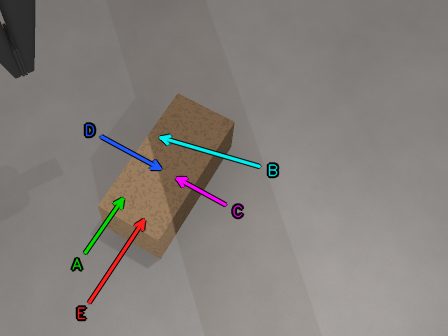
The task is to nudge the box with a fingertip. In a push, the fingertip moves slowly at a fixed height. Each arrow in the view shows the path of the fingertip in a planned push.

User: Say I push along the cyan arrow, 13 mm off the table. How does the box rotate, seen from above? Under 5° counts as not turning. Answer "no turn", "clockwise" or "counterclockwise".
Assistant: counterclockwise
